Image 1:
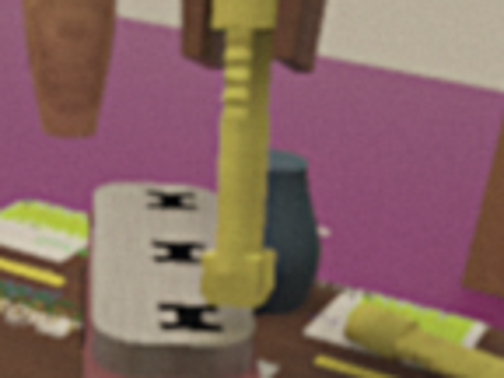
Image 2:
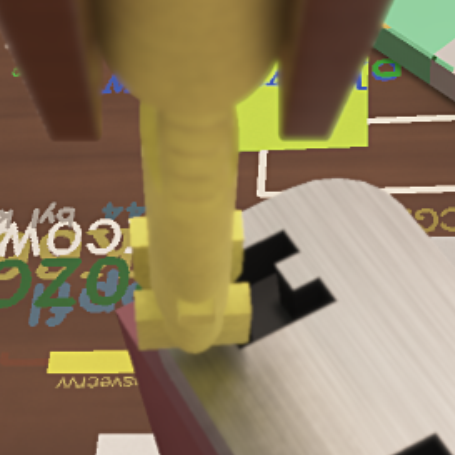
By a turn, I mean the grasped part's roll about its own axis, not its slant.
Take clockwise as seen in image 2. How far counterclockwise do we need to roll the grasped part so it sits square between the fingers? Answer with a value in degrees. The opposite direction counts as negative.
-4
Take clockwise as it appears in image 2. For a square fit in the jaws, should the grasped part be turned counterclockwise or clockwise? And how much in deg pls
clockwise, 4°
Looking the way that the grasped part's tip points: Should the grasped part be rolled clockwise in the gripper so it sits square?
yes
